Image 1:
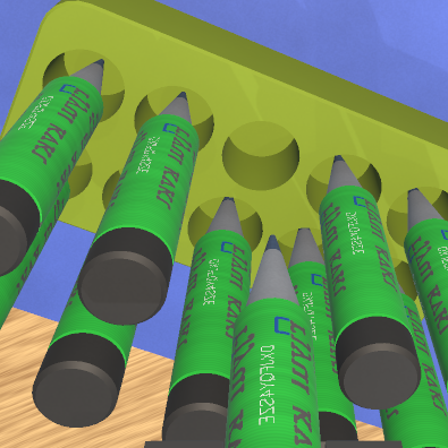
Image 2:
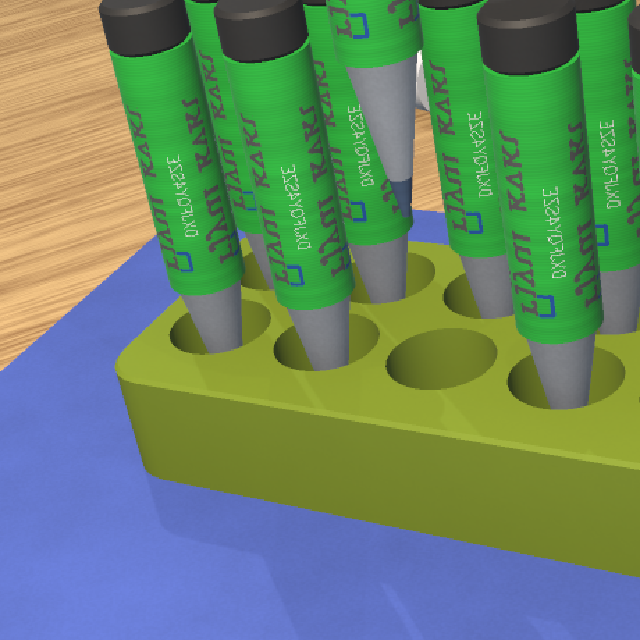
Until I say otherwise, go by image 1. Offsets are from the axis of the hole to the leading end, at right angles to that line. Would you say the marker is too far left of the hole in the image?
No

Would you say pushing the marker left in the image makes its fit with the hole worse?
No

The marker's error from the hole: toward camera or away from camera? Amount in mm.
Away from camera, 9.0 mm.

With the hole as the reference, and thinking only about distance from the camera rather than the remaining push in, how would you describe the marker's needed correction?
Closer to the camera

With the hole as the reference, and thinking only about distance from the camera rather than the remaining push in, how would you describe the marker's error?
Further from the camera than the target
